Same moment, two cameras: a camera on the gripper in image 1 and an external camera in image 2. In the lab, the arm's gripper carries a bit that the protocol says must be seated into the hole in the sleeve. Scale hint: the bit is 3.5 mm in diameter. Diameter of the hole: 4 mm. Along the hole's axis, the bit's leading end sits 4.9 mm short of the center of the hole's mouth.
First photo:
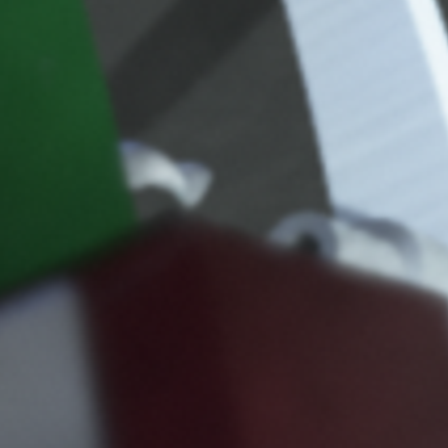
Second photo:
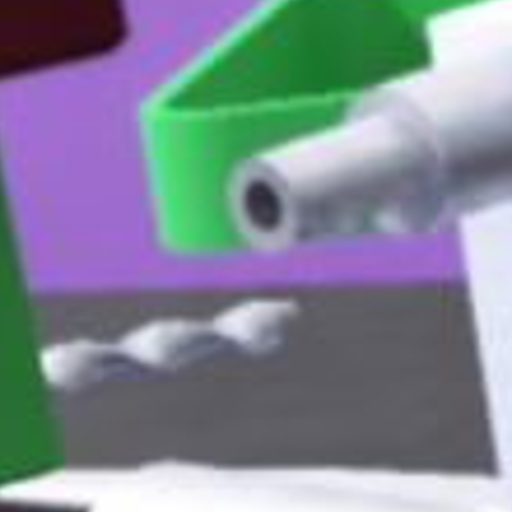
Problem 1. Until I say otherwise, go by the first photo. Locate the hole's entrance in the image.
(299, 255)
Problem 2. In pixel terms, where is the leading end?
(197, 187)
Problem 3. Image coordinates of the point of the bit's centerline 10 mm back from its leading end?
(130, 165)
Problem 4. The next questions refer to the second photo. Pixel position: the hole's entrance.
(263, 206)
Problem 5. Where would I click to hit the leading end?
(285, 321)
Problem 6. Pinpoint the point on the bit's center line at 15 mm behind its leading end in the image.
(125, 356)
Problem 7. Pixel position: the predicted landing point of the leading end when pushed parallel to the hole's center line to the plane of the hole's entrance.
(333, 304)
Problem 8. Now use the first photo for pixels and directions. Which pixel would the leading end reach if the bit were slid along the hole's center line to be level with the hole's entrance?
(228, 199)
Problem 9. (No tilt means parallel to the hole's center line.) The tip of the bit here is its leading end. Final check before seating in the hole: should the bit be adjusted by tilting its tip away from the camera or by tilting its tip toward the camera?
It should be adjusted by tilting its tip 5° toward the camera.
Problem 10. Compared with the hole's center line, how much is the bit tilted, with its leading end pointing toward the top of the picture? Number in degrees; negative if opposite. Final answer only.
2
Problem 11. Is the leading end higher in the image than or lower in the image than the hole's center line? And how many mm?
2.3 mm higher
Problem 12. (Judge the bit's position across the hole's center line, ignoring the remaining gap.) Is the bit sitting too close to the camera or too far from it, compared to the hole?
Too far
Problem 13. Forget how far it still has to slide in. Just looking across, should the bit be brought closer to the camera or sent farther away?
closer
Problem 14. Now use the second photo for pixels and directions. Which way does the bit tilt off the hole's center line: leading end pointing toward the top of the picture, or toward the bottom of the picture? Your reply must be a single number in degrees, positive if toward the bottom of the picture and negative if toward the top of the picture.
5
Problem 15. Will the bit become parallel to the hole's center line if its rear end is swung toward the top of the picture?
no
